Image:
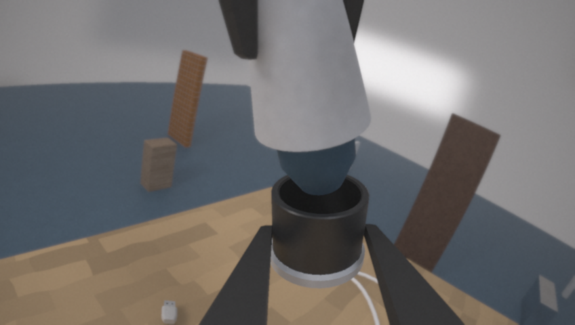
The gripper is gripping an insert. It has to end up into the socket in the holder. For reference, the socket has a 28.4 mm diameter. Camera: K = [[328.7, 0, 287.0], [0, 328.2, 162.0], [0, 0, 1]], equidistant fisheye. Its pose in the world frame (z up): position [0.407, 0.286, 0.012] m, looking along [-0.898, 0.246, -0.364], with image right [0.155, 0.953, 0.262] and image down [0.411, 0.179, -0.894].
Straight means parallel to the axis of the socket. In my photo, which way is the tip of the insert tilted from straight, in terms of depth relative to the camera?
Away from the camera

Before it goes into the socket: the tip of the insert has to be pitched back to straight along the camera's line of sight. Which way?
Toward the lens

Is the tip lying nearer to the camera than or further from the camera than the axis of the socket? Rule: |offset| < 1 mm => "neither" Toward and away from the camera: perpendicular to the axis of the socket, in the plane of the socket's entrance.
neither

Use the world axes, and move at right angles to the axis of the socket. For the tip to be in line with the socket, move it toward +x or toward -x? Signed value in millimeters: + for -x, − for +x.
-0.2

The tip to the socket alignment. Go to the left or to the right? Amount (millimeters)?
0.1 mm left

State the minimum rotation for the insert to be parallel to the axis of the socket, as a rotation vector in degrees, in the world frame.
[-11, -5, -1]

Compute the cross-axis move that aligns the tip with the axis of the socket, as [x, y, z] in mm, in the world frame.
[0.2, -0.1, 0.0]

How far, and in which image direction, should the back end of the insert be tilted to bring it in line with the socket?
8.9° to the right

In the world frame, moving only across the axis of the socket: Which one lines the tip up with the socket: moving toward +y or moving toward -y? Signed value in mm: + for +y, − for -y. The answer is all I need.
-0.1

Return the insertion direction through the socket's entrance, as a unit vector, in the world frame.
[0.00, 0.26, -0.96]

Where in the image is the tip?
(321, 181)

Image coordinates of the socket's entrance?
(320, 190)

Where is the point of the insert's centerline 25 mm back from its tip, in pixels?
(311, 114)

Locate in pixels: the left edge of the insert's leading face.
(299, 183)

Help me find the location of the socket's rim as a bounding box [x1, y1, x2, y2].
[279, 172, 361, 212]

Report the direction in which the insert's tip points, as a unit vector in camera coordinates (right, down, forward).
[0.17, 0.84, 0.52]

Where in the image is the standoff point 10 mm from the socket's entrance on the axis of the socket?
(321, 163)

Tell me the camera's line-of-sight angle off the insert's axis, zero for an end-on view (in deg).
54.4

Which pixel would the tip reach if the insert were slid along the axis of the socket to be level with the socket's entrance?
(320, 190)

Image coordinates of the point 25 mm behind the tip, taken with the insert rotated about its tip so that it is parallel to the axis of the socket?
(324, 110)

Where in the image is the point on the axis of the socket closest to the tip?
(320, 181)
